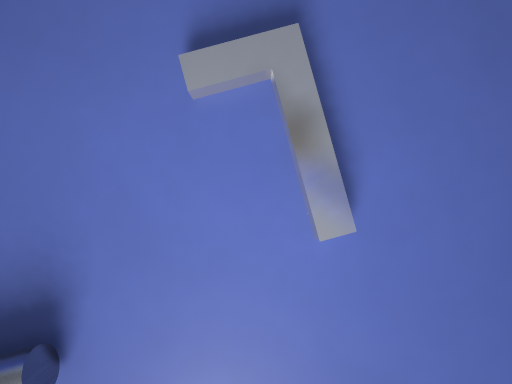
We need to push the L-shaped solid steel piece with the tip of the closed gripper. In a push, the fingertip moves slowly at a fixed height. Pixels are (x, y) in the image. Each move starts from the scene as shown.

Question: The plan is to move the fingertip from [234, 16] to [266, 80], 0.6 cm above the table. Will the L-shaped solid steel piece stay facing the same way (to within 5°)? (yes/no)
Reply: yes

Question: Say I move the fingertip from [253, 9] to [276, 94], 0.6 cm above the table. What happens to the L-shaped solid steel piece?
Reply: It slides along with almost no turn.

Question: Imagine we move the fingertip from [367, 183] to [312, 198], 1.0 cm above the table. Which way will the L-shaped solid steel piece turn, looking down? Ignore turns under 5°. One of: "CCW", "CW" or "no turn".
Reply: CW

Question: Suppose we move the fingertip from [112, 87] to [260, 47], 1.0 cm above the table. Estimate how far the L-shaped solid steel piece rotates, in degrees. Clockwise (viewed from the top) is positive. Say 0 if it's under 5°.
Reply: 26

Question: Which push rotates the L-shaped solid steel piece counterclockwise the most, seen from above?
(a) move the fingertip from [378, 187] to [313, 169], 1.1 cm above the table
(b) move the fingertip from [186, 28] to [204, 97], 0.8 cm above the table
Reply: (b)

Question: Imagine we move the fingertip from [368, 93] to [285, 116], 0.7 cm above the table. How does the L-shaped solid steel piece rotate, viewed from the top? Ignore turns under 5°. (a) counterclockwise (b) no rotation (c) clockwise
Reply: b

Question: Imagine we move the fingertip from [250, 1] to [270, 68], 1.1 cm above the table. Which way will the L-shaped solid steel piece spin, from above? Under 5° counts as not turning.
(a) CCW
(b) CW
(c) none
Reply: c

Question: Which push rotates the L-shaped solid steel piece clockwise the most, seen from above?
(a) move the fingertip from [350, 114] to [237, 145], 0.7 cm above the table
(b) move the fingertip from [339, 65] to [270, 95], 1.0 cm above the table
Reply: (a)

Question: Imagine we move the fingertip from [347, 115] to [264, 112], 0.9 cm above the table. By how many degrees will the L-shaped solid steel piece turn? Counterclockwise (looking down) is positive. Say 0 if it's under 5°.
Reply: 0
